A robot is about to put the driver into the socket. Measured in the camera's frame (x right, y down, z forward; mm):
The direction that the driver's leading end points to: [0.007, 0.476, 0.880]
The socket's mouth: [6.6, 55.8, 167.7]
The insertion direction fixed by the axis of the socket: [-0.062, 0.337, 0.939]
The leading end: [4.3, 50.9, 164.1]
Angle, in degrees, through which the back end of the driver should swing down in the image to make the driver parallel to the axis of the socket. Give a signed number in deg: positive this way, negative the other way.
9

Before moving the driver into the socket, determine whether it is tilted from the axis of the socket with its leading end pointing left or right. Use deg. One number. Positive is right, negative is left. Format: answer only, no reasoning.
4

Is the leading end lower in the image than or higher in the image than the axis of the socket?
Higher

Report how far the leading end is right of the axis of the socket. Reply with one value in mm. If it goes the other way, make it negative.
-2.6
